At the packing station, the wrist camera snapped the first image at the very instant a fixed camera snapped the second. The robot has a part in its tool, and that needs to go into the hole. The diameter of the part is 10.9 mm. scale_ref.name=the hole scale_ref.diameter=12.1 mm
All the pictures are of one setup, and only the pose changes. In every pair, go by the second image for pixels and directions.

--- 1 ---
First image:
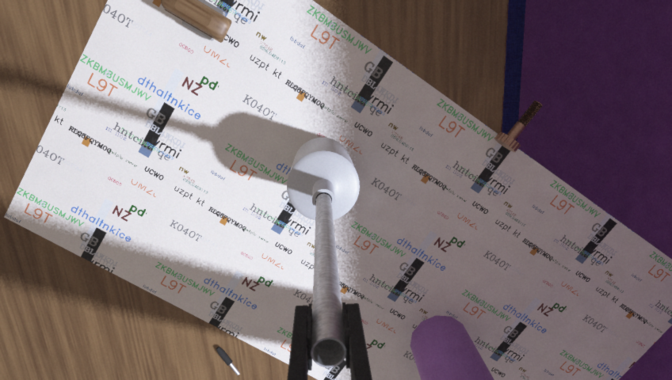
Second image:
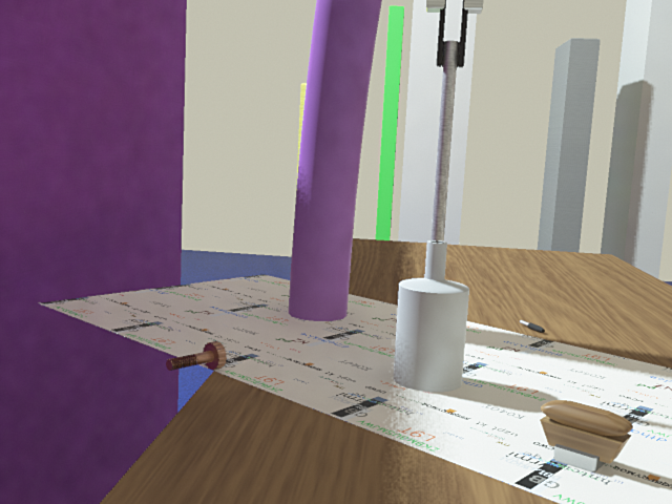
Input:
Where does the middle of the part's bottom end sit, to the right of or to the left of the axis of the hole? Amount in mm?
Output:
0.0 mm
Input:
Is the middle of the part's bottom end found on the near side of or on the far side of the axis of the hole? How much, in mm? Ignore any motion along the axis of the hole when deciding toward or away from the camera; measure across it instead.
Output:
0.0 mm
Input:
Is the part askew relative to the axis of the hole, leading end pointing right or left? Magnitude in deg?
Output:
0°
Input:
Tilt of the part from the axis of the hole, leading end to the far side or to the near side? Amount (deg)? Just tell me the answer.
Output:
0°

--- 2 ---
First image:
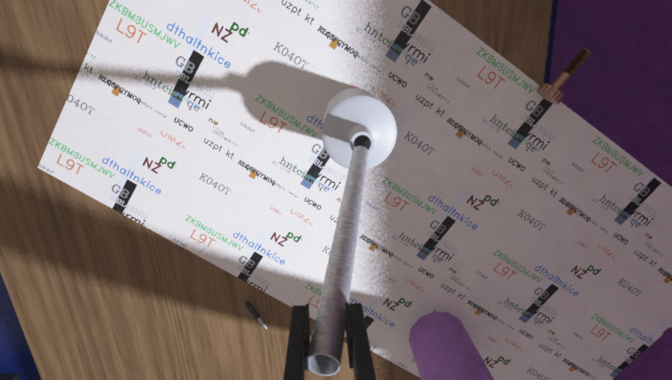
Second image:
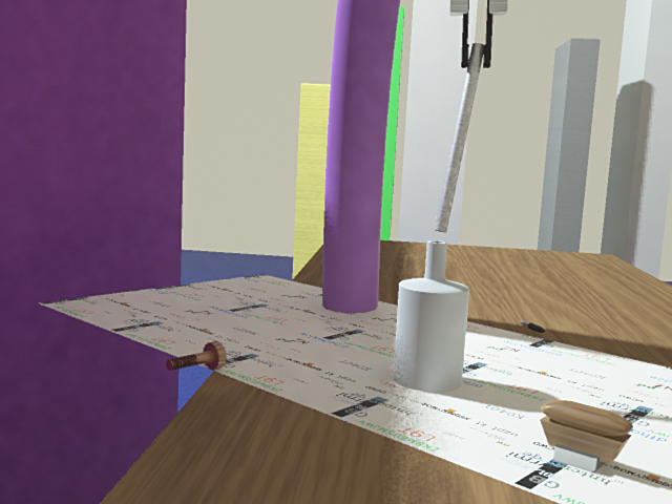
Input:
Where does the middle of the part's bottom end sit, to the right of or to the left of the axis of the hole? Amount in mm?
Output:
1.8 mm right
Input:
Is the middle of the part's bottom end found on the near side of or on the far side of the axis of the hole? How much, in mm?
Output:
4.6 mm to the far side
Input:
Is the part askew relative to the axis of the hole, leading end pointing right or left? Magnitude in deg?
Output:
7° left
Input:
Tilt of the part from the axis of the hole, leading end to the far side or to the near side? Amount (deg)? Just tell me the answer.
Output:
11° to the near side

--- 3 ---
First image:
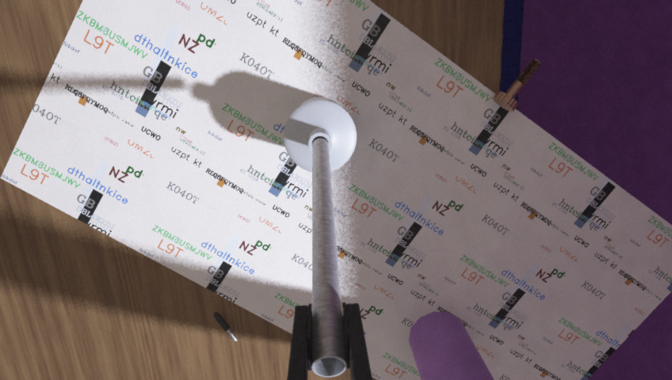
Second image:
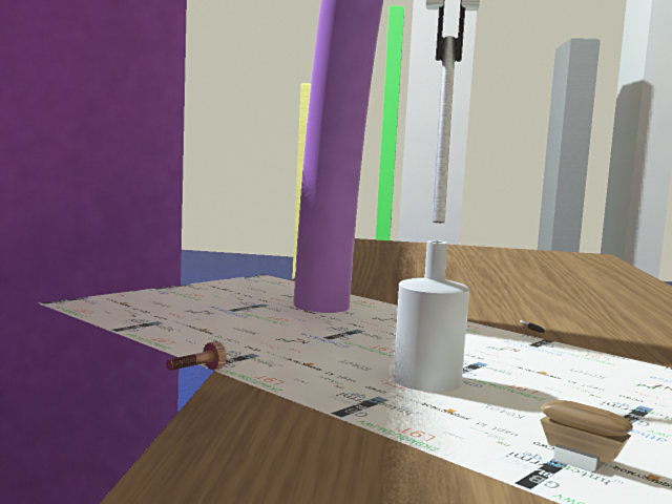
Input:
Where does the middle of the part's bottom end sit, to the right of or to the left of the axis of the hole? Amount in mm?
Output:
0.3 mm left
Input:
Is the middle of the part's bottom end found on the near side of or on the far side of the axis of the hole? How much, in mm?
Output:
1.6 mm to the near side
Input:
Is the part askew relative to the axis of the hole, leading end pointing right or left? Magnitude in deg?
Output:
1° right
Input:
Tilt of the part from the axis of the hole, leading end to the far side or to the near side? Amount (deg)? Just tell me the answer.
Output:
17° to the near side
